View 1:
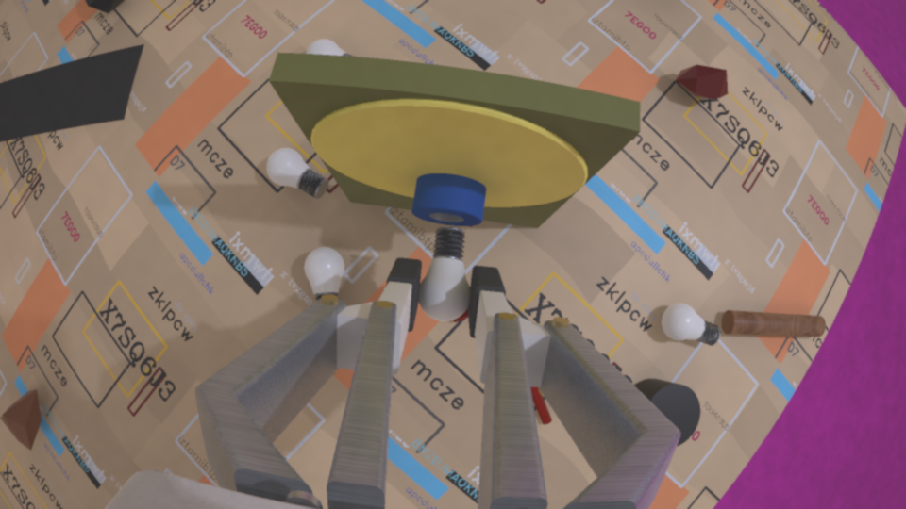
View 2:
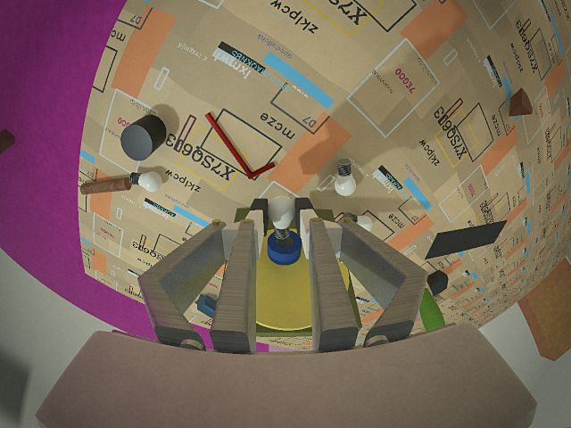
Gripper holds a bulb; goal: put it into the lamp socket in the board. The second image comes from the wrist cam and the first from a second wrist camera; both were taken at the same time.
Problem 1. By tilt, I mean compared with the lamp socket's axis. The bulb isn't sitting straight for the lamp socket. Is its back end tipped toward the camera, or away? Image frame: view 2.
Toward
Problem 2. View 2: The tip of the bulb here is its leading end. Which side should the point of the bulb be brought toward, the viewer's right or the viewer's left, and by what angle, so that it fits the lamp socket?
The viewer's left, 2°
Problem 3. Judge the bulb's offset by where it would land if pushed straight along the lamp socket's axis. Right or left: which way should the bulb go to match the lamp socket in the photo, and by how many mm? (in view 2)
Right, 2.3 mm
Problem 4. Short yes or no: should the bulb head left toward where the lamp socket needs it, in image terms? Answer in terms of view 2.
No
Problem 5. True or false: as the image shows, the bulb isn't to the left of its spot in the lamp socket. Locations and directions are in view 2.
False
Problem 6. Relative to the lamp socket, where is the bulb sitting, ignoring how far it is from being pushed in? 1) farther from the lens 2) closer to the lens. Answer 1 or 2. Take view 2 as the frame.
1
